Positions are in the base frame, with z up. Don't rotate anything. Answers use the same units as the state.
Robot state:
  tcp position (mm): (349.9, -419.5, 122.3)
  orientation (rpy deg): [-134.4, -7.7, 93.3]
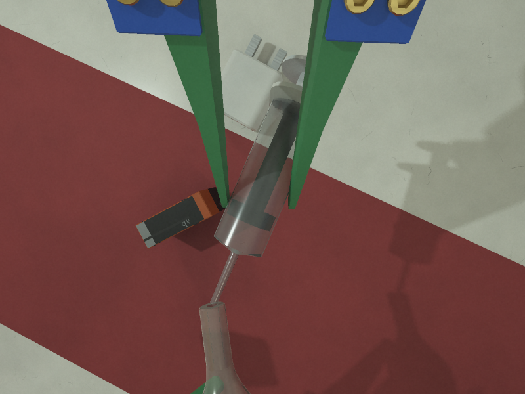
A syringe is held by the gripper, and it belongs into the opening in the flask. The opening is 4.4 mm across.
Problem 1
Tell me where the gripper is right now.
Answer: (349.9, -419.5, 122.3)
